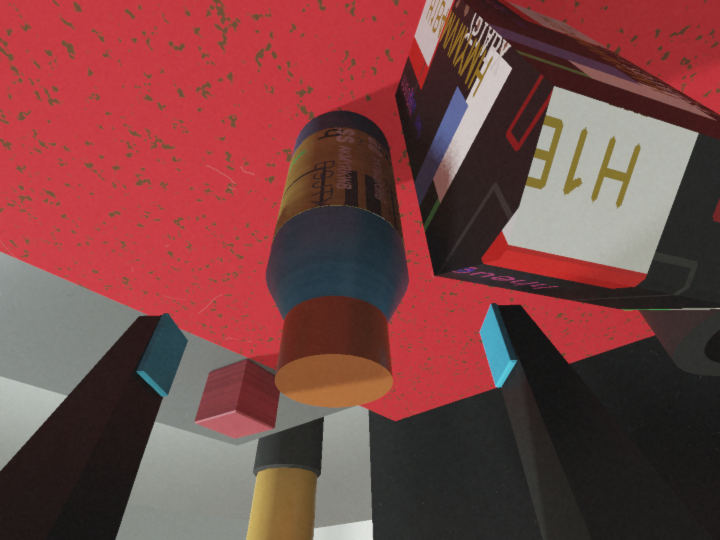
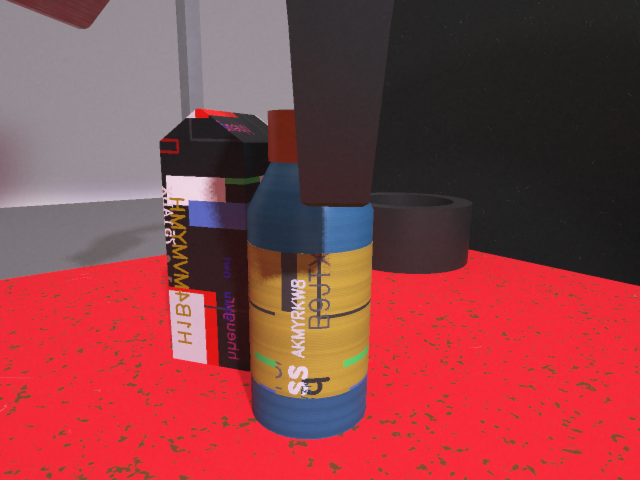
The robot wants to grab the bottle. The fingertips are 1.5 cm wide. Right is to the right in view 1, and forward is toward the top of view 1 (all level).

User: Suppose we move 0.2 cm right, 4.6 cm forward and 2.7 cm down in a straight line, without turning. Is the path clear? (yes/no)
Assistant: no
